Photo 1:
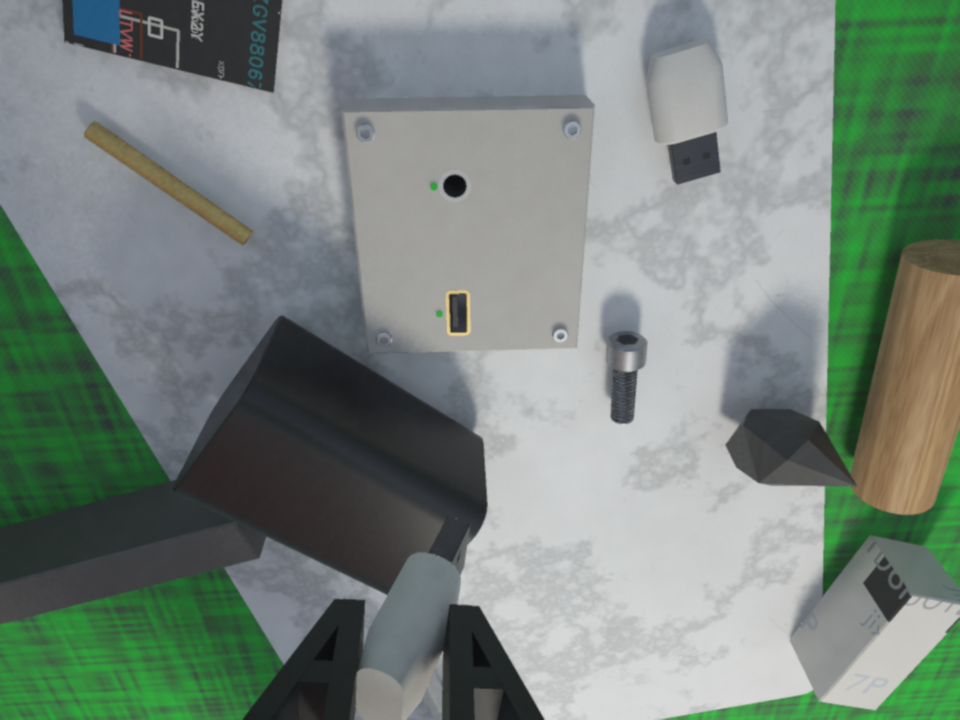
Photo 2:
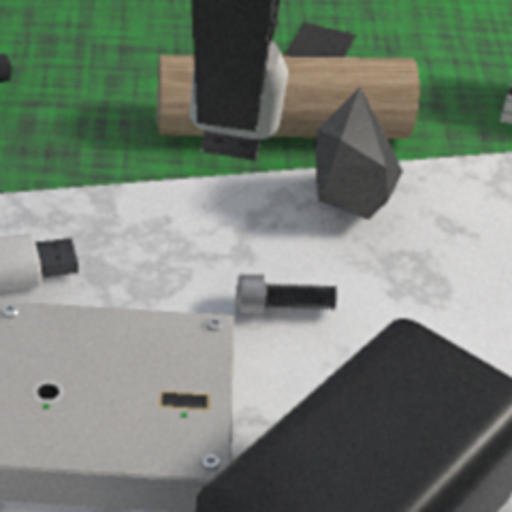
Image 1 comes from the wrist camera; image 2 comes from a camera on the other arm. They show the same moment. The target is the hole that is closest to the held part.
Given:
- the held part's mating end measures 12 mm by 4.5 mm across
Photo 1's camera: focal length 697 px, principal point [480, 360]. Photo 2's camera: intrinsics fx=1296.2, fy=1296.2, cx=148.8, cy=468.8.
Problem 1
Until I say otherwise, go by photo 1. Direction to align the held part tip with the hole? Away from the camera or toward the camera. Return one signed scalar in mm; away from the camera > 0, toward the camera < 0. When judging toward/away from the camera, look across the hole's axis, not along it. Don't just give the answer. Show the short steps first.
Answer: Photo 1: tip at [456, 541], hole at [458, 313]
Photo 2: tip at [230, 148], hole at [184, 400]
Let g be the gap along the axis, d the offset away from photo 1's camera, and s the offset to the right in photo 1
s ≈ -1.2 mm
In photo 1 it looks 42.3 mm out along the axis: 0.45 g + 0.89 d + 0.01 s = 42.3
In photo 2 it looks 55.5 mm out along the axis: 0.68 g + 0.01 d + 0.73 s = 55.5
Solving: g = 82.8 mm, d = 5.7 mm
Final answer: -5.7

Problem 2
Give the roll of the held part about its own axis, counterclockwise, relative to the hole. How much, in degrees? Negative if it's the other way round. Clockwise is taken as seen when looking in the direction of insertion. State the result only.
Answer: -7

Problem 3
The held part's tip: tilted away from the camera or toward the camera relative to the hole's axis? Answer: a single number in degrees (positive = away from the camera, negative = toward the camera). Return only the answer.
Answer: 0

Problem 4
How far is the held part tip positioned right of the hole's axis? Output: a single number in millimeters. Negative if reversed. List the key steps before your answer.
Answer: Tip at [456, 541], hole at [458, 313]
Gap along the axis ≈ 82.9 mm
Pushed straight in, it lands at [454, 329]
Its miss has a component of 4.1 px left
Scale that way ≈ 3.5 px/mm
Offset = 4.1 / 3.5 = 1.2 mm
Final answer: -1.2

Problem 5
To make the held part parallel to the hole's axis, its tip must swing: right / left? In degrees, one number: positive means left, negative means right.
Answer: 20

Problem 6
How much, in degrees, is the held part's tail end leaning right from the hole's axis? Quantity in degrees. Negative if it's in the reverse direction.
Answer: -20

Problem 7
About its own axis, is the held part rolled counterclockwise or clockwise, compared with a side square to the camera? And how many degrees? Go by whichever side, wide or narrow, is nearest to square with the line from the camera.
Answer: Counterclockwise, 13°

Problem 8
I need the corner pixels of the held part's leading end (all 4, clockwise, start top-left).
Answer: [447, 514], [471, 522], [464, 567], [442, 559]

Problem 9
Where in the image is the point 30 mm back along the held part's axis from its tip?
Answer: [388, 680]

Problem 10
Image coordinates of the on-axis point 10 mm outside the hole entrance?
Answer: [458, 330]

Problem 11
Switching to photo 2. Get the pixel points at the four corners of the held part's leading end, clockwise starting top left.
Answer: [205, 135], [259, 144], [256, 162], [201, 153]

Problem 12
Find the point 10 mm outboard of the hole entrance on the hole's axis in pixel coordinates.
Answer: [186, 374]

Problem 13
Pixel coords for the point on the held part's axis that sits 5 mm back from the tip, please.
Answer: [232, 135]

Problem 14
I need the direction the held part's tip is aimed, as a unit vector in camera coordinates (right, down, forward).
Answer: [-0.01, 0.33, 0.94]

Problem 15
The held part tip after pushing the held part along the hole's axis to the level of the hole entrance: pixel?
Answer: [204, 405]
